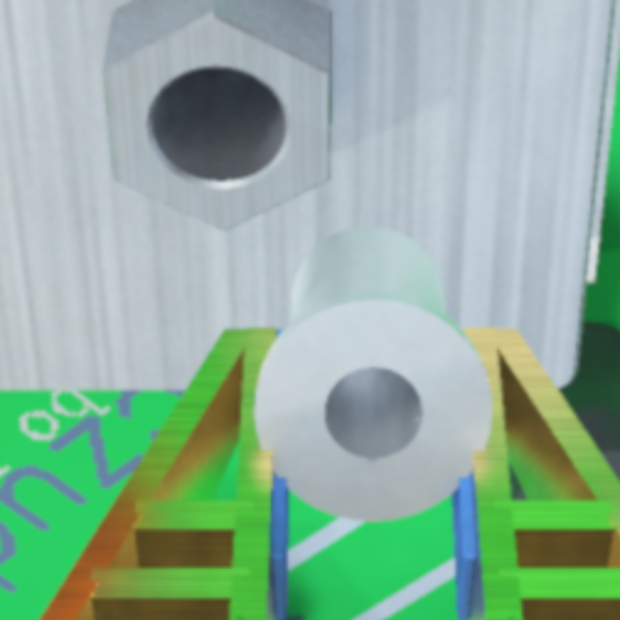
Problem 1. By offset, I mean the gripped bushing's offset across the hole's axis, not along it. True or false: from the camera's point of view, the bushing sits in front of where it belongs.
True
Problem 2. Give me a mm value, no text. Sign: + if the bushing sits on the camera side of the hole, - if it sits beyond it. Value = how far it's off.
2.0
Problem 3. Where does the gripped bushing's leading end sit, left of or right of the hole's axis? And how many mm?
Right, 13.7 mm
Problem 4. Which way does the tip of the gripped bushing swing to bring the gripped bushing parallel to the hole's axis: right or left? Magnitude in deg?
Left, 1°
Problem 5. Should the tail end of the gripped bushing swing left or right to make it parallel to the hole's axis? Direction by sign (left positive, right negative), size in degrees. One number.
-1
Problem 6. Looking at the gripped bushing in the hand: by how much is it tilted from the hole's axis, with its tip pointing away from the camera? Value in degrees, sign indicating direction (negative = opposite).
20
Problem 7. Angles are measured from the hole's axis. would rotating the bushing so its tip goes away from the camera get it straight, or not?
no
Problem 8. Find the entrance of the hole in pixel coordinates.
[219, 128]
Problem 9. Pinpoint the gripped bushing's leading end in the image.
[367, 297]
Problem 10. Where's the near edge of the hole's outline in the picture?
[219, 69]
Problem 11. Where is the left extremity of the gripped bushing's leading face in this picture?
[293, 295]
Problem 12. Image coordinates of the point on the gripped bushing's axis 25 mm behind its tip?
[373, 405]
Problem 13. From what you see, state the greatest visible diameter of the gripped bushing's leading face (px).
149 px
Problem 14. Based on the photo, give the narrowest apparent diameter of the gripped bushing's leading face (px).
141 px
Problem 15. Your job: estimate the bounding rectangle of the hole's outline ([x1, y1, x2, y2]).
[151, 70, 285, 183]
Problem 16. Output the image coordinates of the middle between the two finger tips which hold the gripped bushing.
[369, 363]
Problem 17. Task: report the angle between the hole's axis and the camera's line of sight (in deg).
33°
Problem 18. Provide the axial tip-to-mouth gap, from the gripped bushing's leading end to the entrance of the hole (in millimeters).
28.2 mm
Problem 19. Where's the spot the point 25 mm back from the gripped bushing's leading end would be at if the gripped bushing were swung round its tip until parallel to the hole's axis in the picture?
[371, 505]
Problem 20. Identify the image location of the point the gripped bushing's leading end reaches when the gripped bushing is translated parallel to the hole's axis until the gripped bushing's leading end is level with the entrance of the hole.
[363, 115]
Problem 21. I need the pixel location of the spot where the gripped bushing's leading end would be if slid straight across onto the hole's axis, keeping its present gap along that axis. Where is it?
[203, 311]
